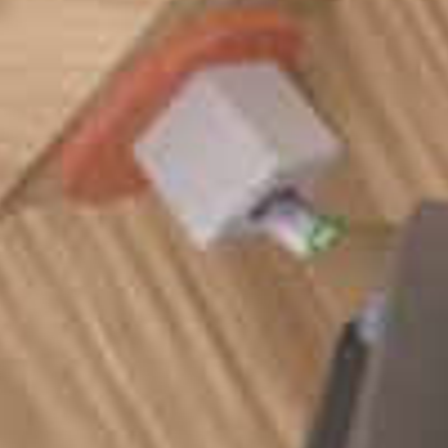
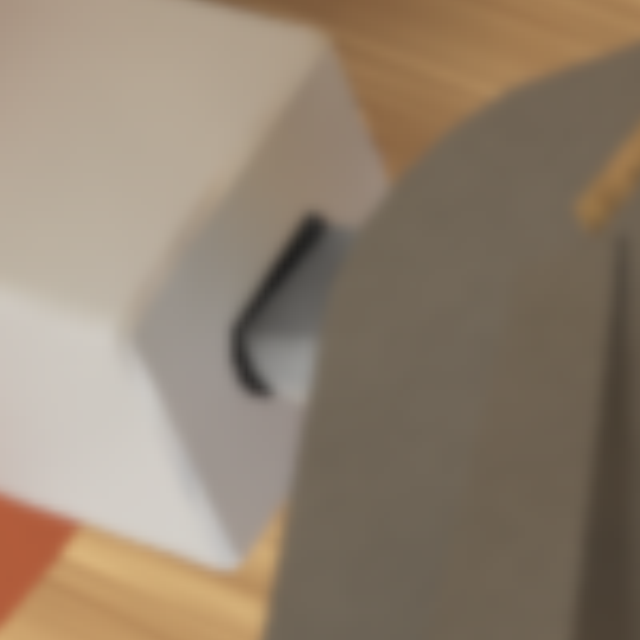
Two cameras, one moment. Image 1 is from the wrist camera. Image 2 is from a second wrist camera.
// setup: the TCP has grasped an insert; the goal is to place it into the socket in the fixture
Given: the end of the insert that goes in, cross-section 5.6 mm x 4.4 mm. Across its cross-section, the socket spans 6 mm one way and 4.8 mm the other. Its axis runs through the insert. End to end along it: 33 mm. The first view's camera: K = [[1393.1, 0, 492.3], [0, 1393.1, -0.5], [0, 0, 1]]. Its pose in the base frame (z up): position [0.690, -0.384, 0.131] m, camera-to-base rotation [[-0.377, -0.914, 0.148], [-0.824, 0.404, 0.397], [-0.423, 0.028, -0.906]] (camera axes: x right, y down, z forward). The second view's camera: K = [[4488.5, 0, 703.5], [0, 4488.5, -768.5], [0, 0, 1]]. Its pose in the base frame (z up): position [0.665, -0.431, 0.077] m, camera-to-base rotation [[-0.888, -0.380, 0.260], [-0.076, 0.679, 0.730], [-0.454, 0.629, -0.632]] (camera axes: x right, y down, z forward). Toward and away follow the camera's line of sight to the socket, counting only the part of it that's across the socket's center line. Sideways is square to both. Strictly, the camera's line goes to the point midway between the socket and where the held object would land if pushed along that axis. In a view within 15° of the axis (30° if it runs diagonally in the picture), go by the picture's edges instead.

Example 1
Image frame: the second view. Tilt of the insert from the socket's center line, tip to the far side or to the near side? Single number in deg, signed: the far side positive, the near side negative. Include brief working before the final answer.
If it were straight, the insert would be seen about 59° from end-on
It's seen about 32° from end-on
Its back end leans 59 - 32 = 27° to the near side, so its tip points to the far side
So: 27
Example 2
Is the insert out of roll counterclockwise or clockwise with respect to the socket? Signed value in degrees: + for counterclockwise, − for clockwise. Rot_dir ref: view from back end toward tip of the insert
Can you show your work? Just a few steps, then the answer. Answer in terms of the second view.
Across its tip, its midline runs from (258, 378) to (369, 248)
Matched to the socket, that would run from (259, 380) to (367, 247)
So it's rolled about 1° clockwise
So: -1
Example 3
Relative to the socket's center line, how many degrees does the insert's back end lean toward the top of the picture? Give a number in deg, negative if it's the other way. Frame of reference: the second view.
5
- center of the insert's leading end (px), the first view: (282, 208)
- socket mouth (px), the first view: (276, 200)
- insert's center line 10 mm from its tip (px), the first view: (355, 252)
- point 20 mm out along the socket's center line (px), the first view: (396, 359)
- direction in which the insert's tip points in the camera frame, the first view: [-0.78, -0.34, 0.52]
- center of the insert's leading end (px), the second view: (314, 313)
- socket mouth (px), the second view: (285, 303)
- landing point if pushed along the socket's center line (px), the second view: (285, 304)
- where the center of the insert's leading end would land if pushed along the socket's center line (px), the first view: (276, 200)
